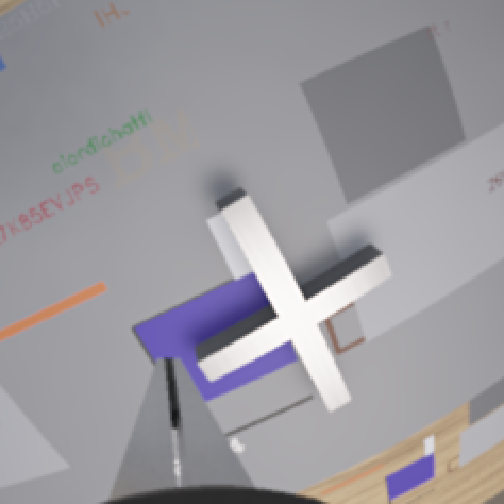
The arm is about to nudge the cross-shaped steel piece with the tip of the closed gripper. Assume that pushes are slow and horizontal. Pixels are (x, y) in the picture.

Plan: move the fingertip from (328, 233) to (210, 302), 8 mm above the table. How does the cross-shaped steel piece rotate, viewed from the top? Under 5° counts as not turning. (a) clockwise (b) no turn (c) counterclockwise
c
